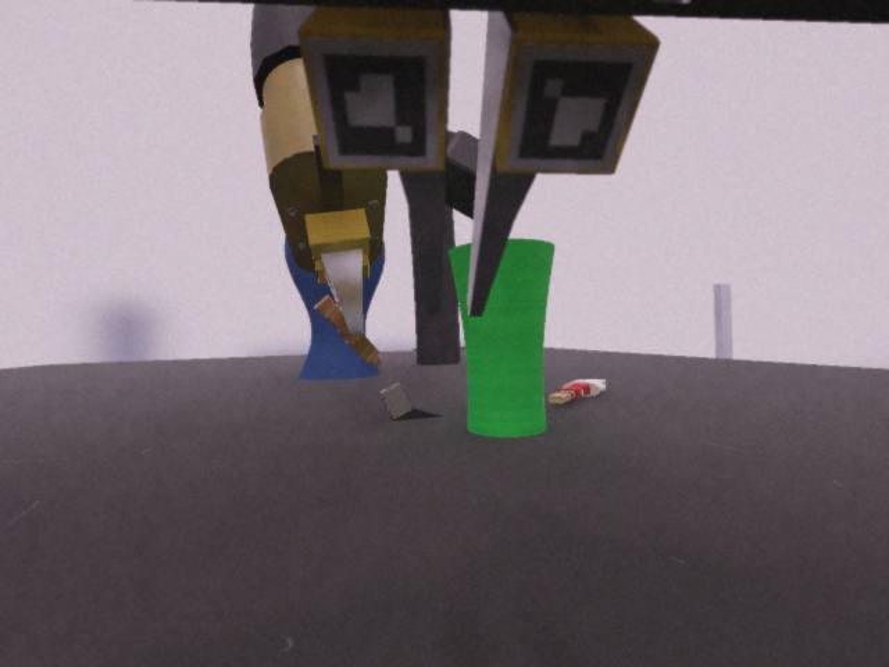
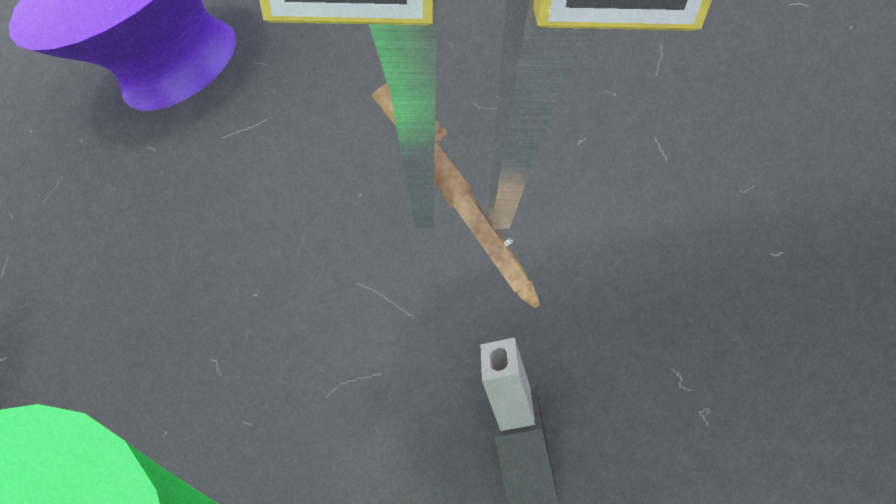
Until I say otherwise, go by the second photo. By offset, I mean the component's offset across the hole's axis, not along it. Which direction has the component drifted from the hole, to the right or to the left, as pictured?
It has drifted to the right.
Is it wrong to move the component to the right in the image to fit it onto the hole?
Yes
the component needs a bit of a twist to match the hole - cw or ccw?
cw
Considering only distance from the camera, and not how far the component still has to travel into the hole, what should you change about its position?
Move it farther from the camera
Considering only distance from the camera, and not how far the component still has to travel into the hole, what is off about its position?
It is too close to the camera
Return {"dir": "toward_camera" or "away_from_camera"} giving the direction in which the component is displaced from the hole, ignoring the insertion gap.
{"dir": "toward_camera"}
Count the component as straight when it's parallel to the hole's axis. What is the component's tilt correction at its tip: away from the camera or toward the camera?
The tip needs 20° away from the camera.
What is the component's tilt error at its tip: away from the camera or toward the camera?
The tip is off by 20° toward the camera.
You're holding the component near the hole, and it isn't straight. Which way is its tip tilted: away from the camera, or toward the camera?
toward
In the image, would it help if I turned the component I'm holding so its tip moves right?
No
